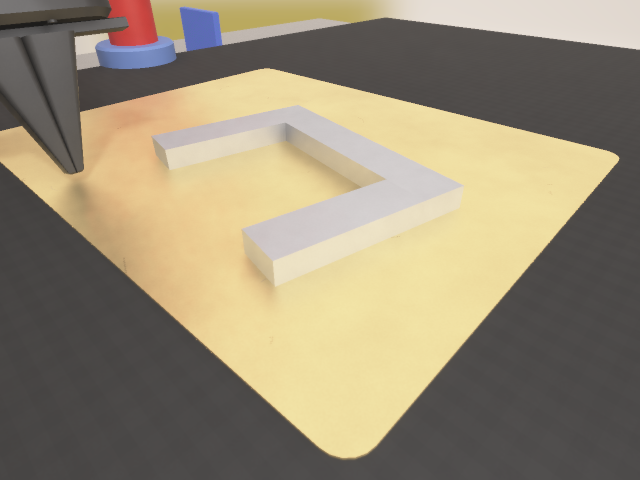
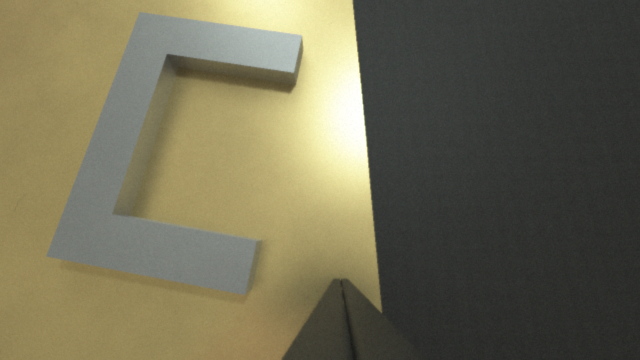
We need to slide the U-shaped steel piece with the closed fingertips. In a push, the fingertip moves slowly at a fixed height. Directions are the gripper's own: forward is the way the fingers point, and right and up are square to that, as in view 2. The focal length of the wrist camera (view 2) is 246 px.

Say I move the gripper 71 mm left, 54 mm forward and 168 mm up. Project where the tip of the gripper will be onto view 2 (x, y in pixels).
(238, 26)

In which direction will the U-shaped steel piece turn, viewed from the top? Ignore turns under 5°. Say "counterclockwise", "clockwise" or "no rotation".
counterclockwise

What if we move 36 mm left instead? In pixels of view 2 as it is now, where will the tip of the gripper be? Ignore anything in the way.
(277, 288)

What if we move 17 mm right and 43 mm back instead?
(390, 348)
